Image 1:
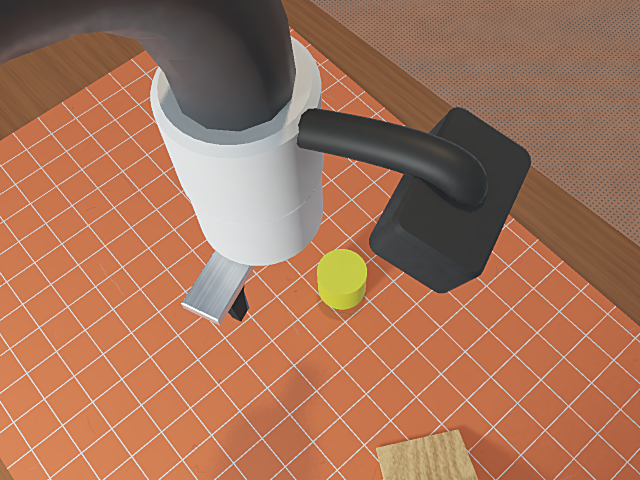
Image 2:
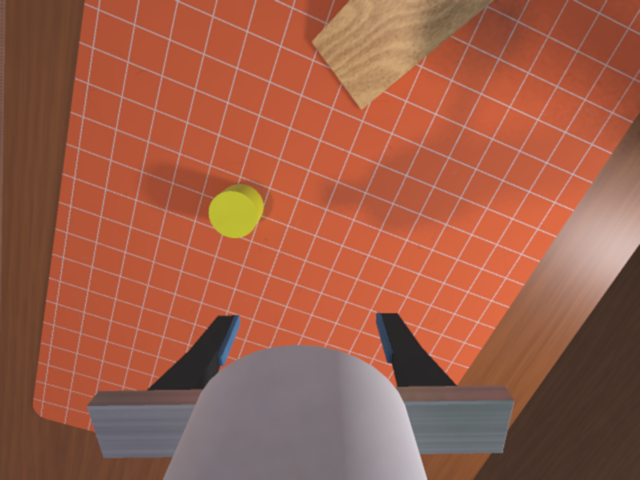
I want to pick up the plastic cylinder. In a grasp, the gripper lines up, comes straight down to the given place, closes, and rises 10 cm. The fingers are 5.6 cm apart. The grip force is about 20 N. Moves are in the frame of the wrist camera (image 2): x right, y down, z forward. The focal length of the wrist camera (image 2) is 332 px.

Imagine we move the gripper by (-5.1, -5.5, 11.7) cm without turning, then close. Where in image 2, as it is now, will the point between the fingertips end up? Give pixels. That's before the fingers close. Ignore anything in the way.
(246, 210)

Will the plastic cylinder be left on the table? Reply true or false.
false
